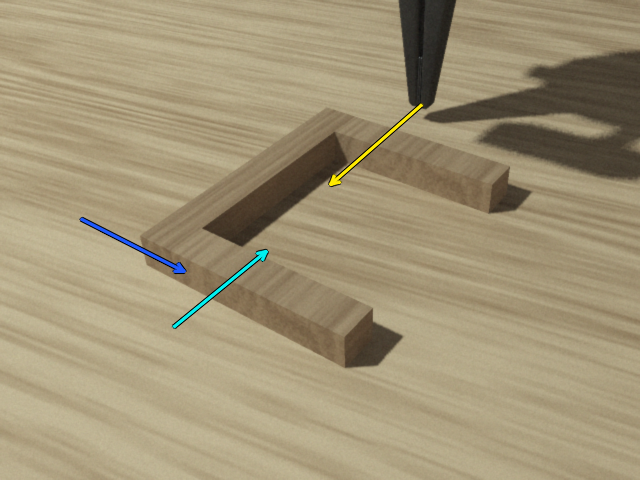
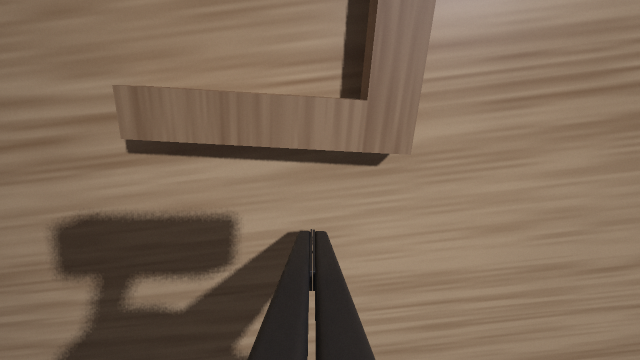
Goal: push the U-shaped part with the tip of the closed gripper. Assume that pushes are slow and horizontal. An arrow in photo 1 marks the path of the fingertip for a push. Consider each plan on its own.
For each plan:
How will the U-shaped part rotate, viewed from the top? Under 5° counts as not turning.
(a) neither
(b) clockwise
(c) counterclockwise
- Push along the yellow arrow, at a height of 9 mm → a
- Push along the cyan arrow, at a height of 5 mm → a
